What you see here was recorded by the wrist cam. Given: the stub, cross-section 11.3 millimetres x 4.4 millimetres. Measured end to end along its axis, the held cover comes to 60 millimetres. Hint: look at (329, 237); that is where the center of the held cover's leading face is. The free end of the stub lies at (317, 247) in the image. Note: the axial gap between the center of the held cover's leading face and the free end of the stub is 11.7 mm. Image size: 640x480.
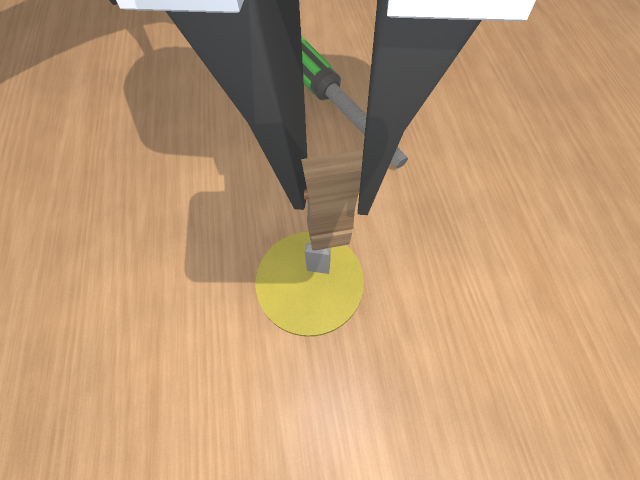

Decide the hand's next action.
Swing the held cover's rear end 6° away from the camera, pivoting on its leading end. Roll it 19° clockwise, as seen from its rear end. Shift the held cover 5 mm left and 1 mm away from the camera. Then slide it straight on.

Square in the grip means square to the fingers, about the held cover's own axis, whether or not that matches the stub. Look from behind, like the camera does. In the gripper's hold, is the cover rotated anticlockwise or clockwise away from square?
It's rotated anticlockwise by 17 degrees.

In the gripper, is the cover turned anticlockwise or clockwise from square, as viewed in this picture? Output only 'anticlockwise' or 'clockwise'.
anticlockwise
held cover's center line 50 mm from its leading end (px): (332, 181)
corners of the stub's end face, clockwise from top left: (307, 244), (327, 247), (327, 251), (307, 248)
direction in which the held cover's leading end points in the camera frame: [0.02, 0.35, 0.94]
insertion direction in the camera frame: [0.03, 0.44, 0.90]
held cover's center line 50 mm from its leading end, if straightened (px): (329, 167)
